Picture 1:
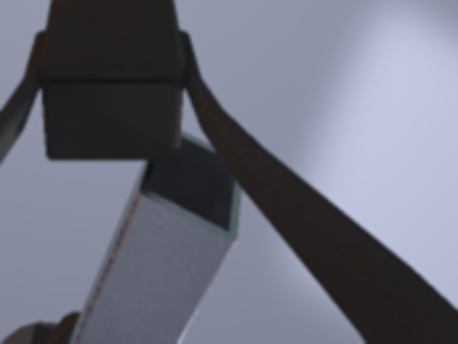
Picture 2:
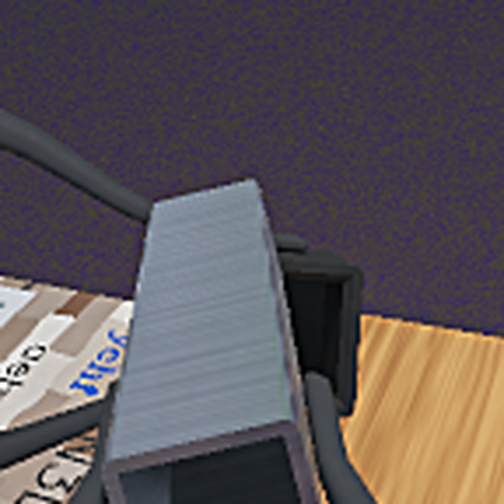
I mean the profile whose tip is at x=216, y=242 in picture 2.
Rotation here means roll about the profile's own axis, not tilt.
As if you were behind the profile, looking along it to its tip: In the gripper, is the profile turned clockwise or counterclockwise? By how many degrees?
Counterclockwise, 13 degrees

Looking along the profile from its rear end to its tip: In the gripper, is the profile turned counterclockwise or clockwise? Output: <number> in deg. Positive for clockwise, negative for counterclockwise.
-13

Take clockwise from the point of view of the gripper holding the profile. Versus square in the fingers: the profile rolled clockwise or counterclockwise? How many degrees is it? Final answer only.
Counterclockwise, 13 degrees

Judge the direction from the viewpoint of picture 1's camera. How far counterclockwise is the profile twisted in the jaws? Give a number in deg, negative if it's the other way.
-13
